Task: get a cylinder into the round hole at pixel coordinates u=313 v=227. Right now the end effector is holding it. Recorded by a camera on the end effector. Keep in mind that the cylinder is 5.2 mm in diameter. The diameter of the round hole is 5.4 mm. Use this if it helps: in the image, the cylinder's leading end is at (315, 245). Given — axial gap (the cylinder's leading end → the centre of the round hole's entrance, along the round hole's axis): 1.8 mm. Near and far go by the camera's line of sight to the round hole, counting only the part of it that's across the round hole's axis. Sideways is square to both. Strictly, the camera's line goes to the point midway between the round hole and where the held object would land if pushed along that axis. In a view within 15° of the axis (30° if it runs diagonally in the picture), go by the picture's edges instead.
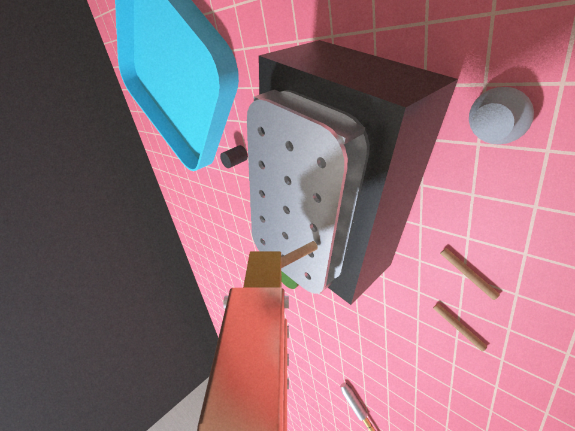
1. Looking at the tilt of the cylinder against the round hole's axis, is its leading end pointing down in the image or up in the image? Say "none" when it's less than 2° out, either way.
Down

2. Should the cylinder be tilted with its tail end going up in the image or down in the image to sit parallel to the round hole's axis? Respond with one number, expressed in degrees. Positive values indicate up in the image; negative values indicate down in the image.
-9

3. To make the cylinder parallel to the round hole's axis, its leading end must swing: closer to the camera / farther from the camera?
Farther

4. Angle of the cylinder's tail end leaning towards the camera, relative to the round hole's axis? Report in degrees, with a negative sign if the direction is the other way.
-7

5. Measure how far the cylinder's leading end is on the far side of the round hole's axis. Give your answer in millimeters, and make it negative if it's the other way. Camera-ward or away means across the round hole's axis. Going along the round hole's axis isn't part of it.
+6

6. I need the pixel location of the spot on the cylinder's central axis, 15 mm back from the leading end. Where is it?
(292, 256)

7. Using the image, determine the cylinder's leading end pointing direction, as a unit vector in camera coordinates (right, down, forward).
[0.82, -0.37, 0.43]

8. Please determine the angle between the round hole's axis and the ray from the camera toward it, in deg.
54

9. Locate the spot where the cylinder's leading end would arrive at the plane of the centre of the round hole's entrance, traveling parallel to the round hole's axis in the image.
(317, 243)
